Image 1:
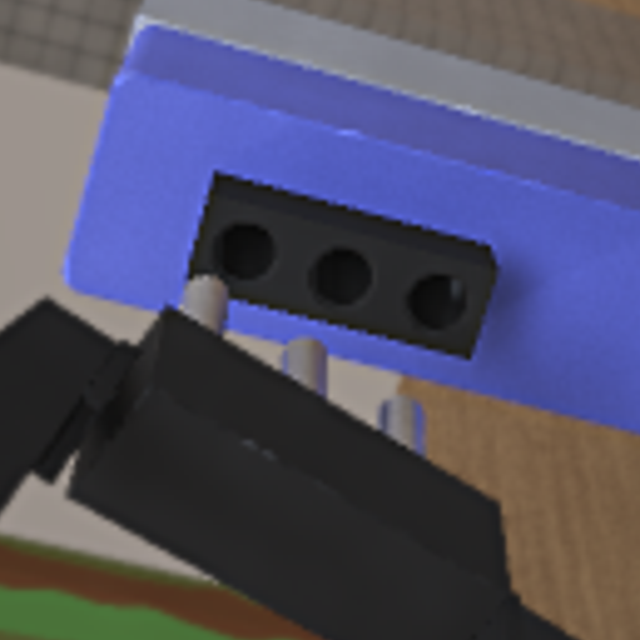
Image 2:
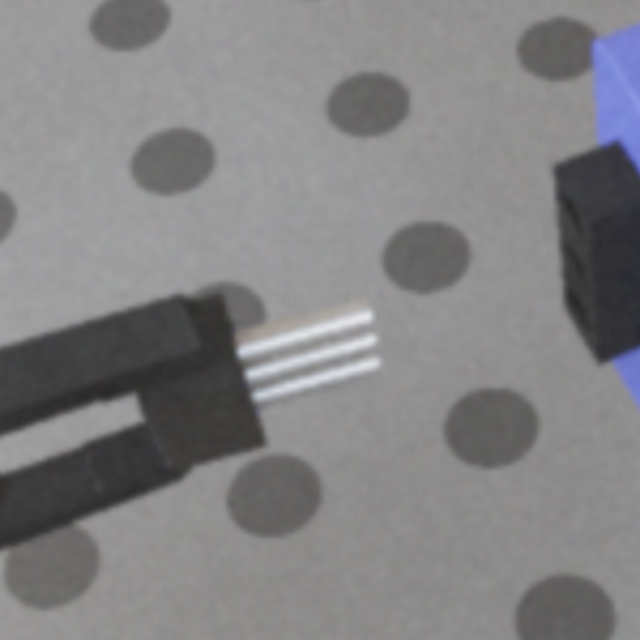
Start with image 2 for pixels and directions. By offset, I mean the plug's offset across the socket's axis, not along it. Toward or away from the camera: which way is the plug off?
Toward the camera

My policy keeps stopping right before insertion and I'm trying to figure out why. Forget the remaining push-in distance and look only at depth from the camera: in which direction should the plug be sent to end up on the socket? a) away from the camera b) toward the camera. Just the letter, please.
a

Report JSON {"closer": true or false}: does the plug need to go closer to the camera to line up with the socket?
{"closer": false}

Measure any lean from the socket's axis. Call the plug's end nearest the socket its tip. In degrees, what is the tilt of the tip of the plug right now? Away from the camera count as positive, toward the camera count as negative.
-5°

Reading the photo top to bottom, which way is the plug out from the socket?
Toward the top

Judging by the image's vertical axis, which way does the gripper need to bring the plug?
Down

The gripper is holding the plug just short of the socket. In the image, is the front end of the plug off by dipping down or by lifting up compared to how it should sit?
down
